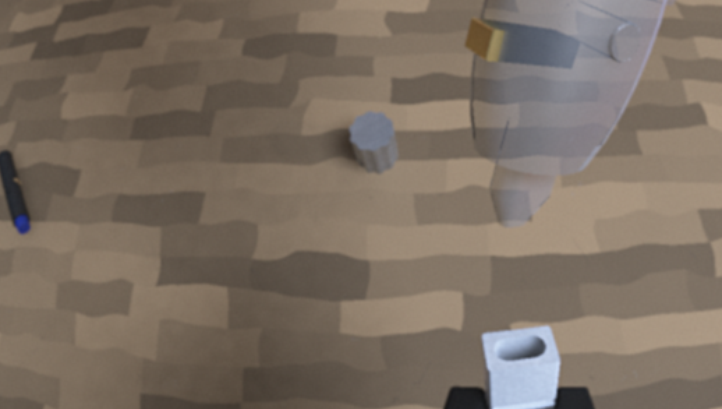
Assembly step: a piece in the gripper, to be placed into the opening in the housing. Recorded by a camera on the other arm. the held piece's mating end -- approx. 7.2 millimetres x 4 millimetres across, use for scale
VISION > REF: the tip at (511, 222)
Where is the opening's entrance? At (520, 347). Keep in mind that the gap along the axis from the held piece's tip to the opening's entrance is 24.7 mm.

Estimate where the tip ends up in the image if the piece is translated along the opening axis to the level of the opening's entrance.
(509, 361)
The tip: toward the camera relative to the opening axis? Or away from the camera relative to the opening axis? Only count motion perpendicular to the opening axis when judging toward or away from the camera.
Toward
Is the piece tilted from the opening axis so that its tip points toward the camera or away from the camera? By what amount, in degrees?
6.3° toward
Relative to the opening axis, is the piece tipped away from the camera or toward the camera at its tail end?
Away
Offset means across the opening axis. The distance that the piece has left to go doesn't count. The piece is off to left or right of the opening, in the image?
Left
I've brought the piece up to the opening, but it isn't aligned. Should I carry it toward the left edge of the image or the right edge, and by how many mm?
The right edge, 1.5 mm
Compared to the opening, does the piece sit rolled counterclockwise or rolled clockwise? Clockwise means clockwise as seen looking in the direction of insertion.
Counterclockwise
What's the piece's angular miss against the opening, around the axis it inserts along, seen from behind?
24.3 degrees counterclockwise
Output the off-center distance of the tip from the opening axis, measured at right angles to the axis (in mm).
2.9
